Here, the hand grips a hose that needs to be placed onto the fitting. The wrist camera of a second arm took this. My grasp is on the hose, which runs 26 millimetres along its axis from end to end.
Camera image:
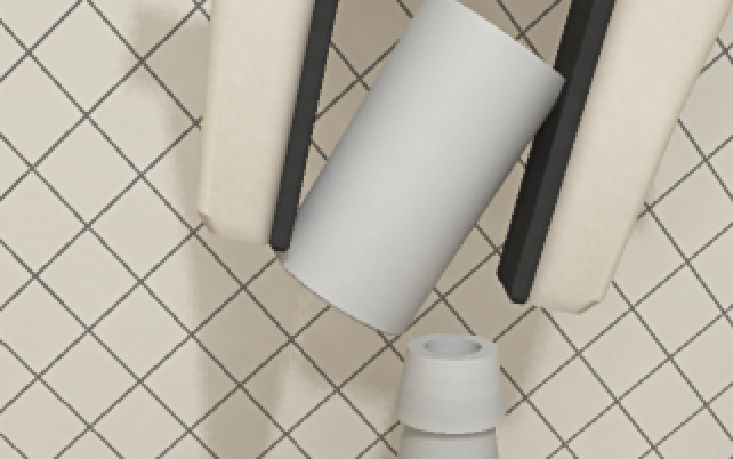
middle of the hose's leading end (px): [338, 293]
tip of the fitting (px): [452, 346]
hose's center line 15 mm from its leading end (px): [428, 149]
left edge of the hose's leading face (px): [273, 251]
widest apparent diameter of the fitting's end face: 90 px
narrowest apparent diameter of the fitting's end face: 27 px
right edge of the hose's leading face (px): [402, 334]
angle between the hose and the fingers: 20°
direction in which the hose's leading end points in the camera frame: [-0.53, 0.78, 0.34]
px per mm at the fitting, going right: 11.0
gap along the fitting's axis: 4.0 mm
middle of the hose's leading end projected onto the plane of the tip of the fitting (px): [338, 335]
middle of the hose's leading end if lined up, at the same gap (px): [454, 303]
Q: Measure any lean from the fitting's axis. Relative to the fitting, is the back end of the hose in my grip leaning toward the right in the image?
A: Yes
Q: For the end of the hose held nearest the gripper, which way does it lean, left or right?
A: right
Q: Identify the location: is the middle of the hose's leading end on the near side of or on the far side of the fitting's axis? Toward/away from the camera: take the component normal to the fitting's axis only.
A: far side
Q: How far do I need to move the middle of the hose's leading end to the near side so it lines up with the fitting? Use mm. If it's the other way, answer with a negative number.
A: 2.9
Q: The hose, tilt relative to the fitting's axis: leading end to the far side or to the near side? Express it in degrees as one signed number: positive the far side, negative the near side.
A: -4
